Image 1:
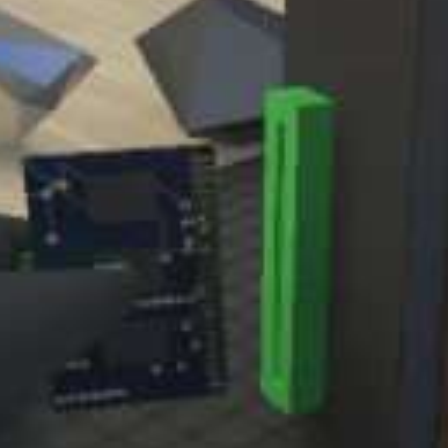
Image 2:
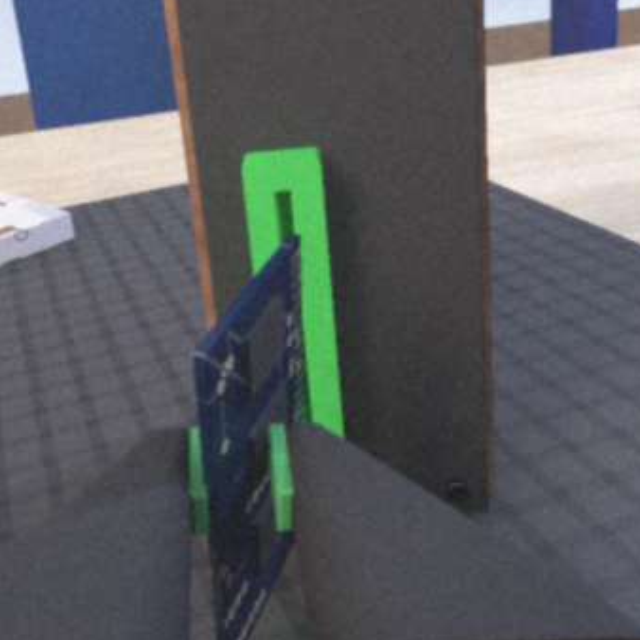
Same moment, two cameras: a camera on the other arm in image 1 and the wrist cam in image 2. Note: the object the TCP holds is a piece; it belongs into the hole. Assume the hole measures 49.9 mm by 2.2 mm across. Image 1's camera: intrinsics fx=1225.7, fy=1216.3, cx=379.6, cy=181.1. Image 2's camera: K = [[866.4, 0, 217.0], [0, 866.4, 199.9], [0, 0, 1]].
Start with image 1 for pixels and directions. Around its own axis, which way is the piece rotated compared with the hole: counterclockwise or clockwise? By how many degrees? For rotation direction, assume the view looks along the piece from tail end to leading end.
clockwise, 5 degrees
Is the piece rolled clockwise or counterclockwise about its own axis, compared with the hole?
clockwise
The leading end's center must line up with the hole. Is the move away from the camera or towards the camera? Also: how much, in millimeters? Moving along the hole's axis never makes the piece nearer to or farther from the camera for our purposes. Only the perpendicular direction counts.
towards, 0.5 mm
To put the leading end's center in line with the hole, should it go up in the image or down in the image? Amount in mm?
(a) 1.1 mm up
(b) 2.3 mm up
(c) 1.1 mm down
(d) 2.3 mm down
a
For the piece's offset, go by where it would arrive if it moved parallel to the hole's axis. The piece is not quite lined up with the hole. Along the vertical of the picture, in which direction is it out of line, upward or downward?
Downward
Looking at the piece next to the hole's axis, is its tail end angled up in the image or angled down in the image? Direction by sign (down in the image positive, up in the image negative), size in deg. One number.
-5
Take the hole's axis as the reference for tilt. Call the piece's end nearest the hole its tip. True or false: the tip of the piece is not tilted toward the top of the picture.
True
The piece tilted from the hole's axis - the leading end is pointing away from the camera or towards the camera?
towards
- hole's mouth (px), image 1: [278, 257]
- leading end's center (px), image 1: [221, 274]
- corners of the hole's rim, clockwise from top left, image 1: [278, 122], [284, 125], [278, 384], [272, 379]
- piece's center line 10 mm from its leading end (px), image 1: [162, 279]
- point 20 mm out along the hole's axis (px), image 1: [172, 276]
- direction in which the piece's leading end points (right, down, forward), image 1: [0.98, -0.08, 0.18]
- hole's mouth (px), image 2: [298, 341]
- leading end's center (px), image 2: [299, 384]
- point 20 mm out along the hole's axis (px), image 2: [299, 410]
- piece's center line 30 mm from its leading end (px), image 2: [215, 526]
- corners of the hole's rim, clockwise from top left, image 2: [276, 193], [291, 192], [318, 474], [304, 475]
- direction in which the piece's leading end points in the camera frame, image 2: [0.41, -0.38, 0.83]
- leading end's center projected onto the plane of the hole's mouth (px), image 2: [299, 348]
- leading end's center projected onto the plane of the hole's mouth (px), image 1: [278, 263]
